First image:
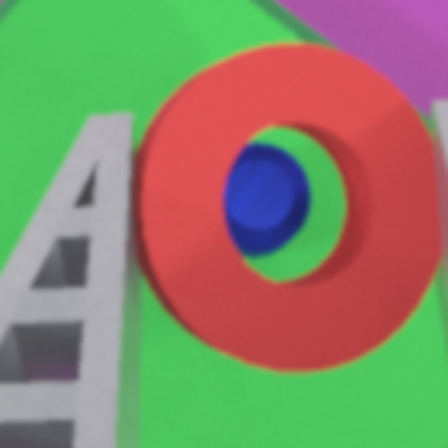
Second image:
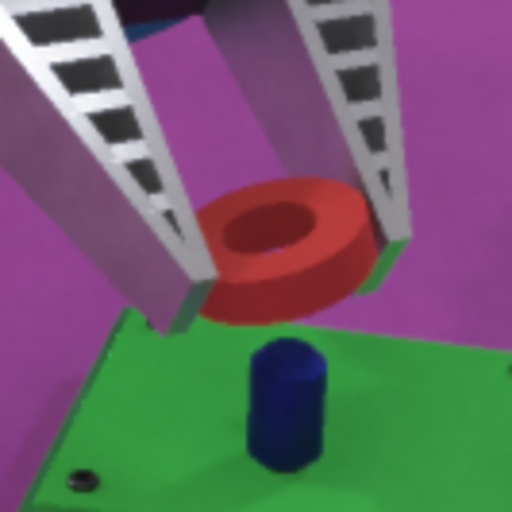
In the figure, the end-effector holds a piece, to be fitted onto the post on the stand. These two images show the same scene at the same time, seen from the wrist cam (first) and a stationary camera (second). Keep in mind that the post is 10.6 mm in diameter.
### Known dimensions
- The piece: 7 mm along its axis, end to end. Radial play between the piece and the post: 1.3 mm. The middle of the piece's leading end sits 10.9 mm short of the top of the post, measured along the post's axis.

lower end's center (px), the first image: (274, 203)
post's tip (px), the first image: (258, 194)
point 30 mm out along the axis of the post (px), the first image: (272, 156)
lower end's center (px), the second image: (280, 272)
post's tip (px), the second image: (289, 349)
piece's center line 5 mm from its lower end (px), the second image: (272, 240)
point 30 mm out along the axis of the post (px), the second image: (299, 146)
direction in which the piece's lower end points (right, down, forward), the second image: [0.22, 0.86, 0.47]
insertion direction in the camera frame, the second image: [-0.04, 0.90, 0.44]
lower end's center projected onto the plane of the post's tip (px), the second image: (276, 344)
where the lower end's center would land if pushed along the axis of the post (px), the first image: (269, 212)
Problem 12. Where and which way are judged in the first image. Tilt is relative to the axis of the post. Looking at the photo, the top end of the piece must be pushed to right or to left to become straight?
left
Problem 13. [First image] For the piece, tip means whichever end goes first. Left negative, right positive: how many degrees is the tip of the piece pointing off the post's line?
-14°
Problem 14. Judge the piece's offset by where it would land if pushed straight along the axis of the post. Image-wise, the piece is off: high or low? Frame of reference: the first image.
Low
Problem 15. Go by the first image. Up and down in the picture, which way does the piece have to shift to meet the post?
Up
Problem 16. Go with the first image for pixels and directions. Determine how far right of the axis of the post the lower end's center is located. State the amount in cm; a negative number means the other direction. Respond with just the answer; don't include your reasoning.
+0.10
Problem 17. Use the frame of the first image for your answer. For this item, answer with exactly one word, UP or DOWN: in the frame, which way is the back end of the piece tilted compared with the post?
DOWN
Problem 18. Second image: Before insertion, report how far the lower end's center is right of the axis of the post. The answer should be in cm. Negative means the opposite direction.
-0.17
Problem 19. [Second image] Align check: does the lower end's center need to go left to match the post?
no
